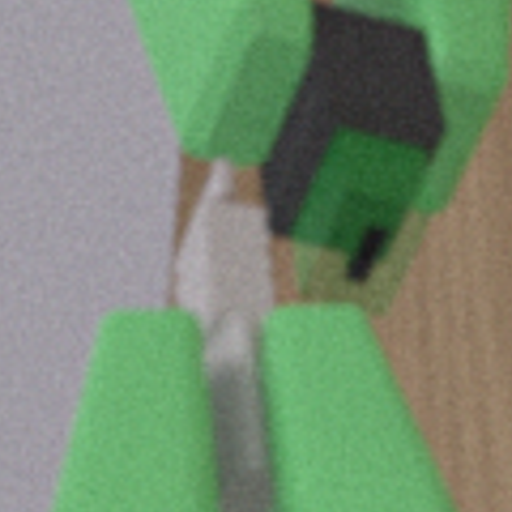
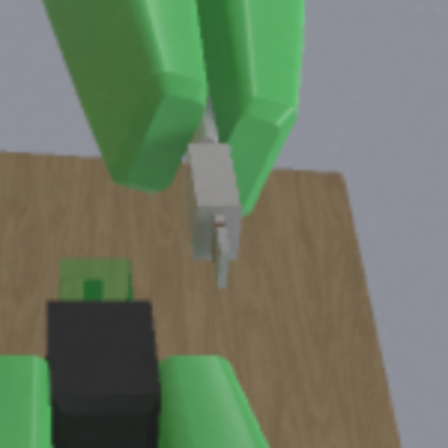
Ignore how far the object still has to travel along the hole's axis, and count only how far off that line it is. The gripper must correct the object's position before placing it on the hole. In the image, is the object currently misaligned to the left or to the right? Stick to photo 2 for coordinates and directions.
To the right
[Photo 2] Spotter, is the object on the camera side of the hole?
Yes
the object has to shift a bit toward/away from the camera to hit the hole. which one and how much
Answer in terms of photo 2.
away, 1.5 mm
